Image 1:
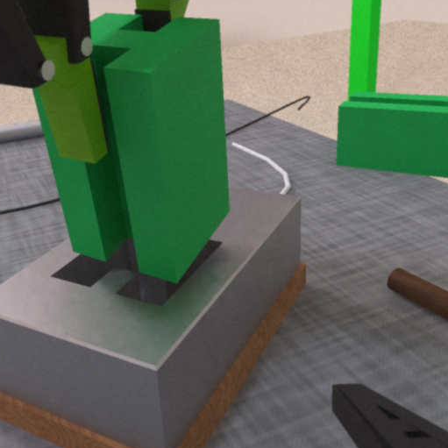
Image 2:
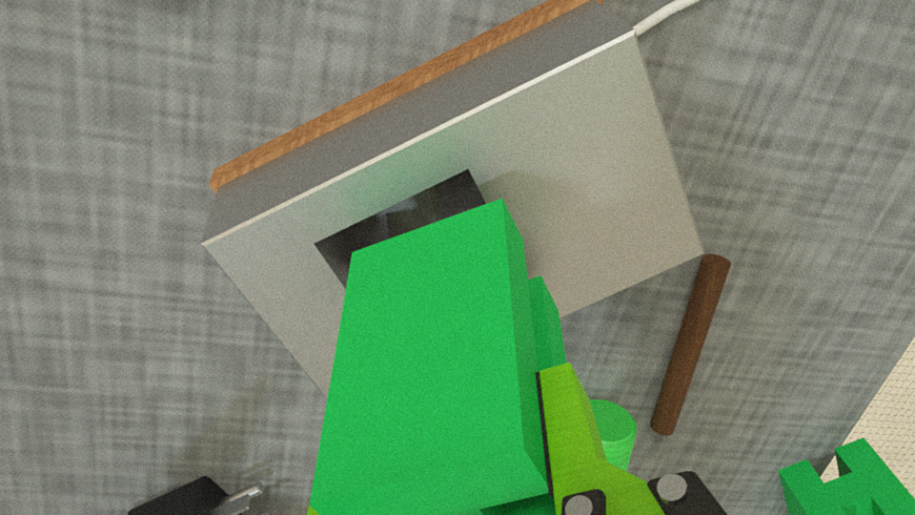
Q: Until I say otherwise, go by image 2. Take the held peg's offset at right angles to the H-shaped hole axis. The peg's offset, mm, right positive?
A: 7.4 mm

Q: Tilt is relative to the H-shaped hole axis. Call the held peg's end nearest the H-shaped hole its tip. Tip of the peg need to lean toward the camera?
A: No

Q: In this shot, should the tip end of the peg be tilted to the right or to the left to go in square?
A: It should be tilted to the left.
